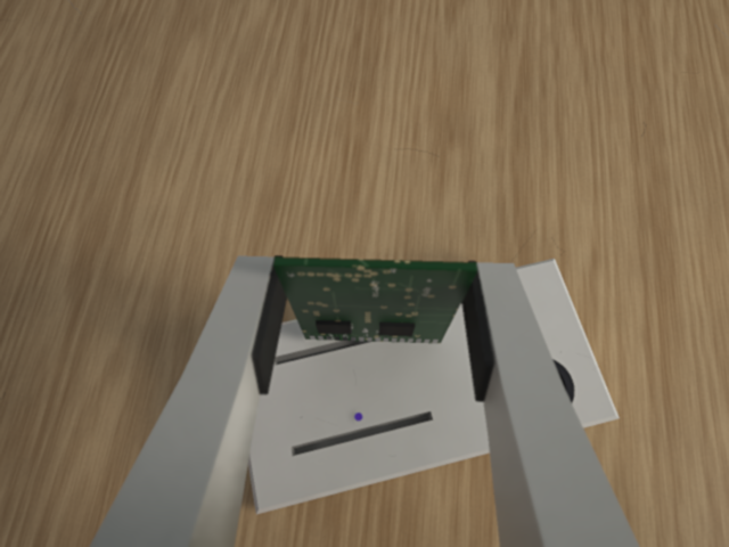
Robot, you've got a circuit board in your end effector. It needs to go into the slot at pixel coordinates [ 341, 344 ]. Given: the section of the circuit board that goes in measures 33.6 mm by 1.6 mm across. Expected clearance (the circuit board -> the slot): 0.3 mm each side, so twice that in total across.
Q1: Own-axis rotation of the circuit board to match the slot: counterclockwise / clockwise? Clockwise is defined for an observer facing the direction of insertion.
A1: counterclockwise
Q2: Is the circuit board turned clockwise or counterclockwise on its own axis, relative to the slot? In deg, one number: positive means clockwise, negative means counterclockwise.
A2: 16
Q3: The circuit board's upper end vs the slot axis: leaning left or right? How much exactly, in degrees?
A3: 0 deg
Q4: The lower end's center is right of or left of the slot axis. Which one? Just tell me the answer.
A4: right
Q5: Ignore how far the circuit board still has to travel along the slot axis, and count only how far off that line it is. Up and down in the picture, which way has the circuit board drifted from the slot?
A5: Up
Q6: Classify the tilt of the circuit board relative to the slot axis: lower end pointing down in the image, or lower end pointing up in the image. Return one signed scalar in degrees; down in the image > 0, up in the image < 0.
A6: 0
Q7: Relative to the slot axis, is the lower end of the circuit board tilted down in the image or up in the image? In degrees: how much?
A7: 0 deg
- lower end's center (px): x=373, y=338
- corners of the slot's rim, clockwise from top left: x=273, y=356, x=406, y=324, x=408, y=333, x=275, y=365
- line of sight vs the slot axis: 14 deg
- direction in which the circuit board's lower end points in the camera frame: [0.01, 0.36, 0.93]
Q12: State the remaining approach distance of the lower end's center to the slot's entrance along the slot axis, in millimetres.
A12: Can't tell exactly from nearly end-on: probably 0 to 13 mm. A side view would help.
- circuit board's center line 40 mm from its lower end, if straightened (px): x=374, y=283
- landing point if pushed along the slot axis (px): x=372, y=339
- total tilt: 0 deg
